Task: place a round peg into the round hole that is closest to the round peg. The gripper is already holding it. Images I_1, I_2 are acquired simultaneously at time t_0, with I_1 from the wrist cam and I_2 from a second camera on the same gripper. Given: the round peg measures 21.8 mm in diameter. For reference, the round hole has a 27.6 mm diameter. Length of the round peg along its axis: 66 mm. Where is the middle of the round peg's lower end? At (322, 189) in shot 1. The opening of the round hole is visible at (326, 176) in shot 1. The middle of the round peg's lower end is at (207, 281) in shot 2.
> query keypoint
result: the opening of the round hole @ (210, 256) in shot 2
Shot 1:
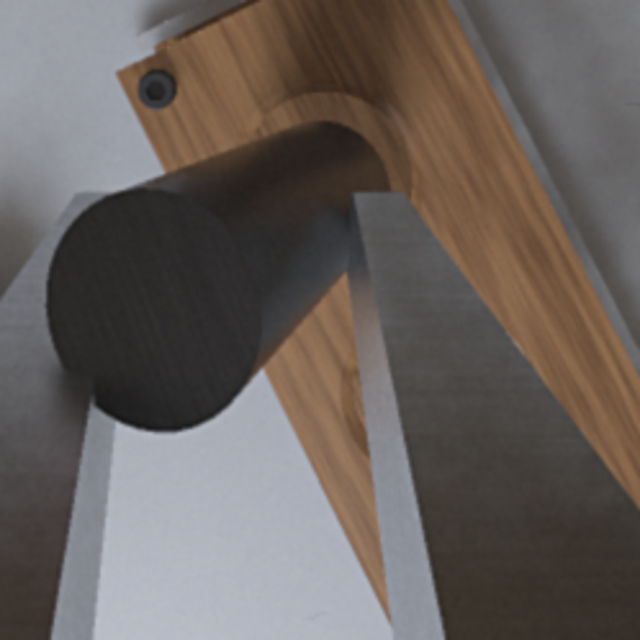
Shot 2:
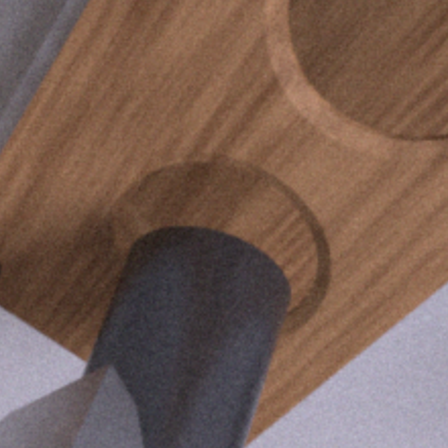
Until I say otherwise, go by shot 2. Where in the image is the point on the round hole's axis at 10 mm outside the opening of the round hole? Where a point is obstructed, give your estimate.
(187, 307)
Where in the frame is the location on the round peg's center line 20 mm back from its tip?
(161, 413)
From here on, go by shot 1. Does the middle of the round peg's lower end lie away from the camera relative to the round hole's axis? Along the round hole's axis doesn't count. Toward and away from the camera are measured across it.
Yes
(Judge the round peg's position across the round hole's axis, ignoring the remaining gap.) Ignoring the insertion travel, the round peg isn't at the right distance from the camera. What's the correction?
Bring it closer to the camera.
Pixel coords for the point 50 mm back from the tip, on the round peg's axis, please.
(209, 267)
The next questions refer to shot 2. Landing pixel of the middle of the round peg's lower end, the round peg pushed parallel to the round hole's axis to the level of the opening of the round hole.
(217, 258)
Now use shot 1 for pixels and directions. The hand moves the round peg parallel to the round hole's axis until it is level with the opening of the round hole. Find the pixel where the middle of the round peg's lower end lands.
(323, 181)
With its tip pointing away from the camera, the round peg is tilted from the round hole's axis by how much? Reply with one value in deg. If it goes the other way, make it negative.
+6
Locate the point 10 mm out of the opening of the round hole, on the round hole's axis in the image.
(324, 196)
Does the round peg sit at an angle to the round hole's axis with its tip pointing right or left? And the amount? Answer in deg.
Right, 12 degrees
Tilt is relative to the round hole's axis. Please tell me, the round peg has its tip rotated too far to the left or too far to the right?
Too far to the right.
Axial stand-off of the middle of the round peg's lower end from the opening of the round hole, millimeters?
4 mm
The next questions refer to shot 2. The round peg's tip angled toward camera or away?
toward
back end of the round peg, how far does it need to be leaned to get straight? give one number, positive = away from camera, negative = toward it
-13°
